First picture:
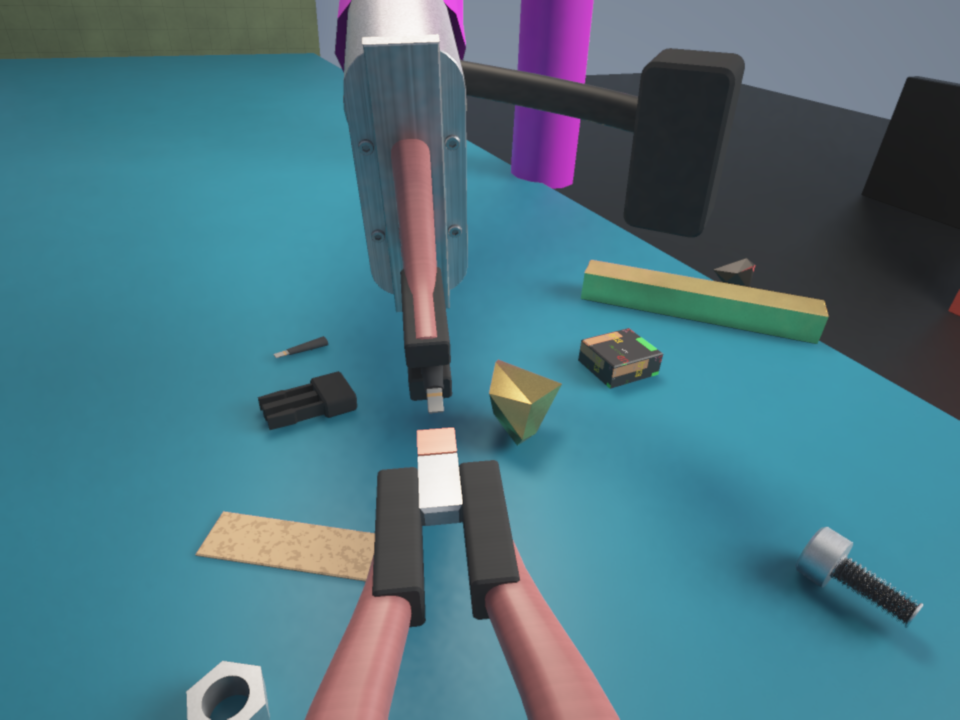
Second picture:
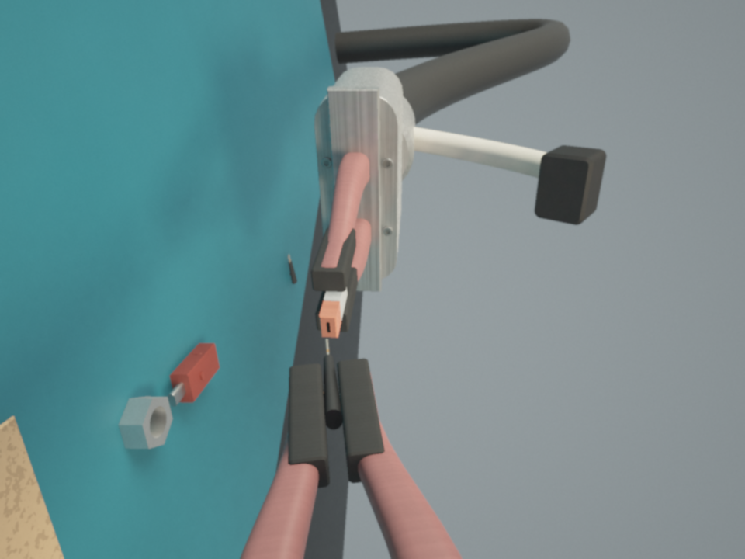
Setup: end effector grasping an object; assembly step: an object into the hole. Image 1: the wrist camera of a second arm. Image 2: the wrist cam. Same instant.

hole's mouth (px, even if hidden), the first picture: (436, 436)
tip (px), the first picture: (436, 412)
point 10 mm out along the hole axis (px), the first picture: (434, 409)
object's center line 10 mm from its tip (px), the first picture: (433, 380)
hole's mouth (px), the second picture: (328, 327)
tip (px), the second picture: (327, 343)
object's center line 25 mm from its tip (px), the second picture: (332, 410)
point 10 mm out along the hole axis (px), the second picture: (322, 349)
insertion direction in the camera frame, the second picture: [0.09, -0.55, 0.83]
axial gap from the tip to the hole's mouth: 7.8 mm
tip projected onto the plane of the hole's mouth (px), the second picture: (331, 326)
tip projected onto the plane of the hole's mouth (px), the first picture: (437, 433)

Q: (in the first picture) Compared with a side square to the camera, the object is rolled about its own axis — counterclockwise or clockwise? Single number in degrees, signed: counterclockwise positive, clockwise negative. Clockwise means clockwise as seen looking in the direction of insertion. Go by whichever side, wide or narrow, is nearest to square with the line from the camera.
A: 1

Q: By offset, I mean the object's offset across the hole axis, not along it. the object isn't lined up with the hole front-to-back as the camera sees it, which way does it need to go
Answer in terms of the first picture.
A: back, away from the camera

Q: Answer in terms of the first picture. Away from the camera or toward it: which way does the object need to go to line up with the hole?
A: away

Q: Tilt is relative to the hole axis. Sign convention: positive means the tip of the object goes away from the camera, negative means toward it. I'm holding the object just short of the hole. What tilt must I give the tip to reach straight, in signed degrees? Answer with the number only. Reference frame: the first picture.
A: -13

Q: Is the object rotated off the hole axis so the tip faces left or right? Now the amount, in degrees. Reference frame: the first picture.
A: right, 1 degree

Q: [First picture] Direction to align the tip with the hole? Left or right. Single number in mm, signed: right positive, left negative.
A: -0.4

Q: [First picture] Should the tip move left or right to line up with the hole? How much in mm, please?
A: left, 0.4 mm
